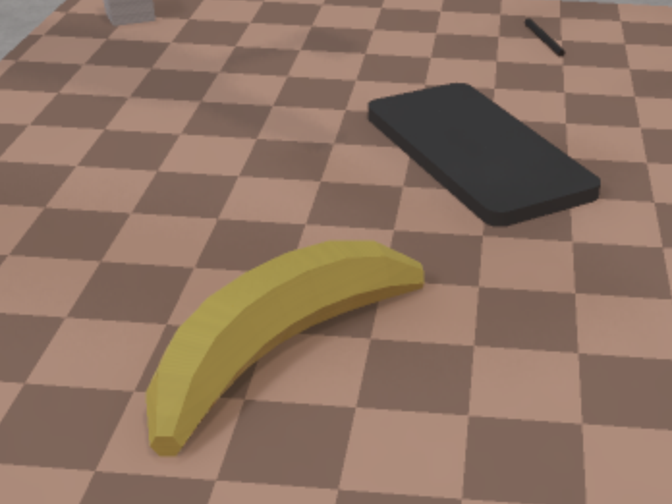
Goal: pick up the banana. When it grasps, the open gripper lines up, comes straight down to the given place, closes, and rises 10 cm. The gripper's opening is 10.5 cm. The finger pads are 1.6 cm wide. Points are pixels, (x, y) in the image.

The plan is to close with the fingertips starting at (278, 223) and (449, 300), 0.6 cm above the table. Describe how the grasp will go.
It's held firmly, and lifts cleanly.
